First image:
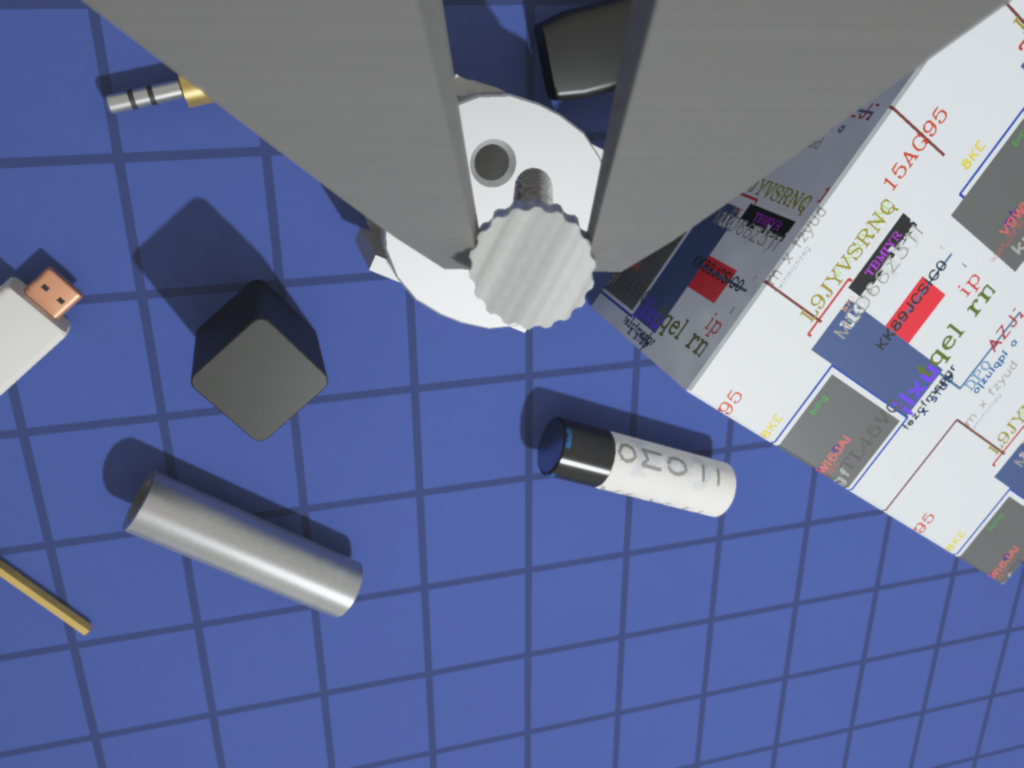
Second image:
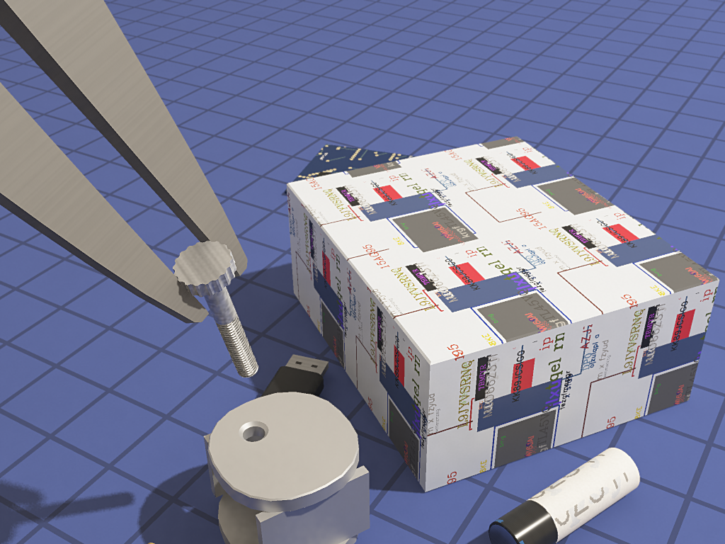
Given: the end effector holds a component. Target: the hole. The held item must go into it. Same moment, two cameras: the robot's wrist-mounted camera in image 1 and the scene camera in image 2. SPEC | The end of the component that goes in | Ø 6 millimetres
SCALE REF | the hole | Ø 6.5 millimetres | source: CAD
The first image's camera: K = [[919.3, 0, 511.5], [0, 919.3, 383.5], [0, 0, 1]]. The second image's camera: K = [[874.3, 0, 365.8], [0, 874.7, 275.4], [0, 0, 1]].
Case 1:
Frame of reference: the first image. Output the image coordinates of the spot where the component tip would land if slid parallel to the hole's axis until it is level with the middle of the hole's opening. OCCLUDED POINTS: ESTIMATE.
(496, 162)
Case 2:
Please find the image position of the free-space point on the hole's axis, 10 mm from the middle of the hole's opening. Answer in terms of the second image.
(250, 405)
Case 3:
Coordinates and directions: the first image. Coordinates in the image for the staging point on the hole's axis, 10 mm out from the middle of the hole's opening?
(508, 173)
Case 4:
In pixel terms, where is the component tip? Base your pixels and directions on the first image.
(533, 186)
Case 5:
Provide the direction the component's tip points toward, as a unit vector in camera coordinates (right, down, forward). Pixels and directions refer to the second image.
[0.14, 0.65, 0.74]
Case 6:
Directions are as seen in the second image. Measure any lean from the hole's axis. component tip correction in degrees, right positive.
-10
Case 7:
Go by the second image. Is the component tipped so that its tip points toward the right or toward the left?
Its tip points toward the right.
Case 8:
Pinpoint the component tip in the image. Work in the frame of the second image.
(248, 369)
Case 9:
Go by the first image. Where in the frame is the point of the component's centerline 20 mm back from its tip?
(532, 217)
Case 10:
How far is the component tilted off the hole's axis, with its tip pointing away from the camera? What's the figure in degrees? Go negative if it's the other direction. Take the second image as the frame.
14
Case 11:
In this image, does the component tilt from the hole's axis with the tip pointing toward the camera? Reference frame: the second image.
No
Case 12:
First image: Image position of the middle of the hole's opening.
(493, 163)
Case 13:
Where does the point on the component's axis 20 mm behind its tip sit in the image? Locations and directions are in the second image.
(228, 324)
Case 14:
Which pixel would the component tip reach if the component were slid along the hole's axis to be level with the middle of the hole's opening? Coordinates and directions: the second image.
(254, 429)
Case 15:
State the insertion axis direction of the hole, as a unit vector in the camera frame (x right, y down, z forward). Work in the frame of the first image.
[-0.27, -0.38, 0.89]
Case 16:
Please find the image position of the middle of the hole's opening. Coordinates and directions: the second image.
(253, 431)
